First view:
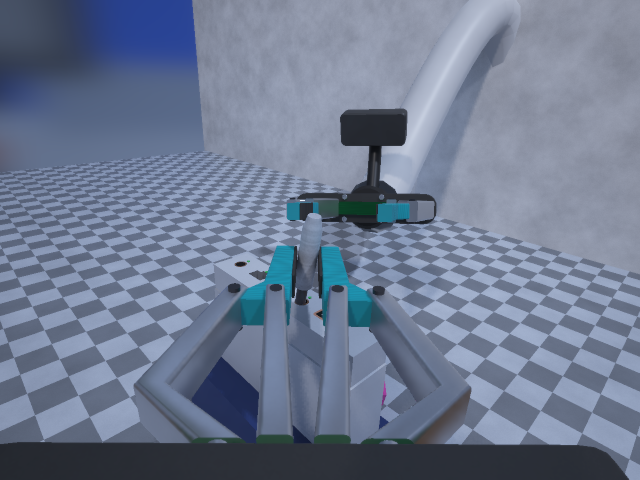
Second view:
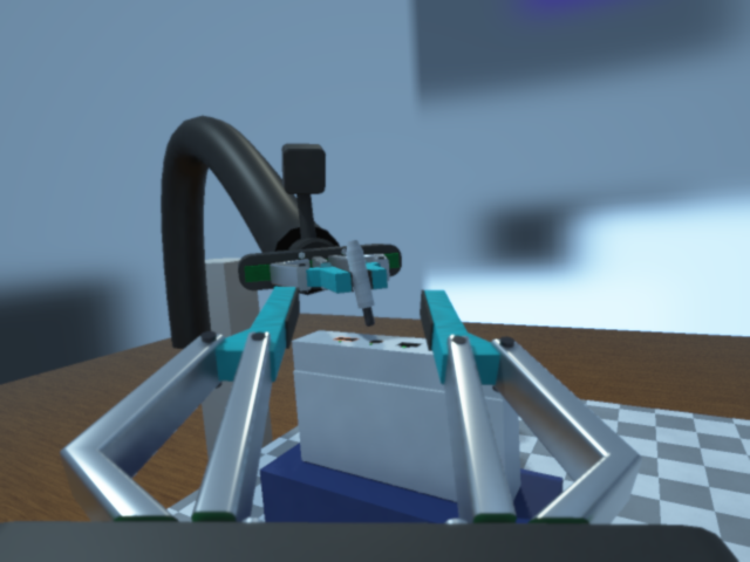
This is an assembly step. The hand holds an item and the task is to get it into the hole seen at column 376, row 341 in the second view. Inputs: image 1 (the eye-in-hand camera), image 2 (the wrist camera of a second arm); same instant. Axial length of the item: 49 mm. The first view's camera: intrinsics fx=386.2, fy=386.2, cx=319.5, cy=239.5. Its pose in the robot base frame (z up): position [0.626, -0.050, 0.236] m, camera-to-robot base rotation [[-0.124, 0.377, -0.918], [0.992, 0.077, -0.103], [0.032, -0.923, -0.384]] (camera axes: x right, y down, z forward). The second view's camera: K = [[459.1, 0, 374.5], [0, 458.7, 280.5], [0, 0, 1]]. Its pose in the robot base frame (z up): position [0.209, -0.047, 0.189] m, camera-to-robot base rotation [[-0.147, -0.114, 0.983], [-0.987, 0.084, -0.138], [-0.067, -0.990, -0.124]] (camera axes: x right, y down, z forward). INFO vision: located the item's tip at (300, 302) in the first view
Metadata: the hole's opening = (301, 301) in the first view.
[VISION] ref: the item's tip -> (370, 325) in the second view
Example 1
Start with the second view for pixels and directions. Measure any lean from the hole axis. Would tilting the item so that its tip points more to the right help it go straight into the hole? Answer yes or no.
no
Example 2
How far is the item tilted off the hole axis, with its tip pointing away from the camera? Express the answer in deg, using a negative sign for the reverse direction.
-3
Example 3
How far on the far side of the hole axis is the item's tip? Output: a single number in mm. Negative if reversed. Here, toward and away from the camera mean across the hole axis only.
11.4
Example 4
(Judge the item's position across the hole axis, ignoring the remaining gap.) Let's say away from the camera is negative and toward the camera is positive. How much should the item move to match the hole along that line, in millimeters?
+11.4 mm
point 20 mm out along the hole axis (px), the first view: (302, 268)
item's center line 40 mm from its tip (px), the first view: (311, 233)
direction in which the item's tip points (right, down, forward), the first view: [-0.16, 0.87, 0.46]
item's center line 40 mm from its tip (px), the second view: (355, 256)
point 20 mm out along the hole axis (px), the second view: (373, 305)
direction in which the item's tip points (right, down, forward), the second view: [0.21, 0.97, 0.07]
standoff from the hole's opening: 6.5 mm
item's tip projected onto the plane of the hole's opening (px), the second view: (371, 336)
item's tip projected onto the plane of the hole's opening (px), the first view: (299, 313)
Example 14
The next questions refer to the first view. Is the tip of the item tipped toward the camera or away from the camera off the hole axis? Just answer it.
away
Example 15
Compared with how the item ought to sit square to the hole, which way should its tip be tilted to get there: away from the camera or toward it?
Toward it
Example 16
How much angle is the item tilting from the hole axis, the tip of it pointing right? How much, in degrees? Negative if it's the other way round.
-7
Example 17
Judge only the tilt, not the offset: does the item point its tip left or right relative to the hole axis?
left
